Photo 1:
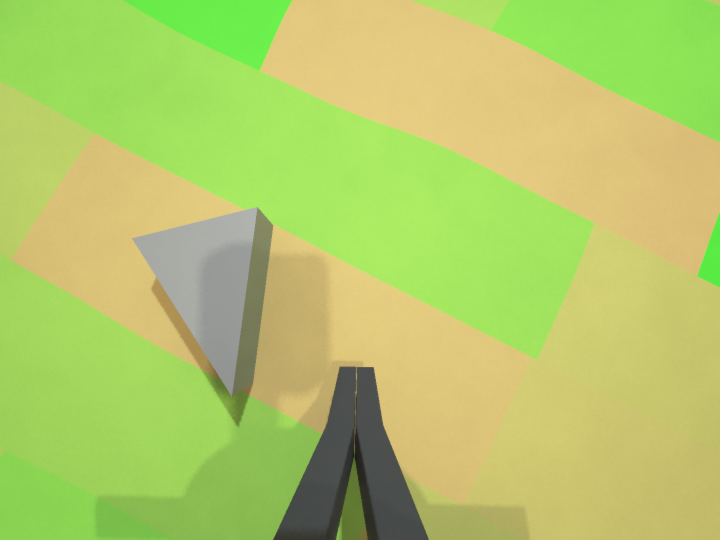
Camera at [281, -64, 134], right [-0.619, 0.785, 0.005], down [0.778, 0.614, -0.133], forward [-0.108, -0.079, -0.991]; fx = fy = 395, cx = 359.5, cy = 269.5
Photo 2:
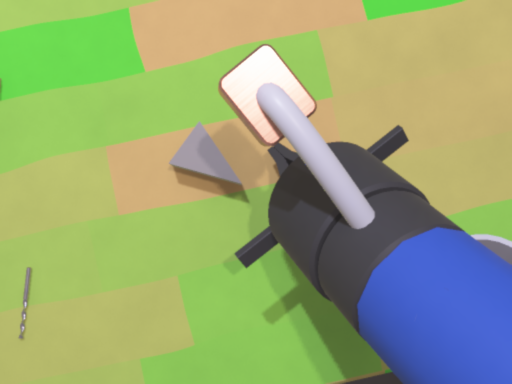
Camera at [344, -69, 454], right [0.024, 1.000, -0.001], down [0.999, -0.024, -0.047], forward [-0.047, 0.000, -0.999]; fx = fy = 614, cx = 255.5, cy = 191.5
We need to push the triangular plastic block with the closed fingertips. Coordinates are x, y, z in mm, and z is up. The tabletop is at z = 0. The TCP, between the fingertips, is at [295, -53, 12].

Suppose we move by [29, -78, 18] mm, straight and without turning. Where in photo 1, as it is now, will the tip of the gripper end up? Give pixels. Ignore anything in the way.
[53, 294]

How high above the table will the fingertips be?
31 mm

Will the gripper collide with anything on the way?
Yes
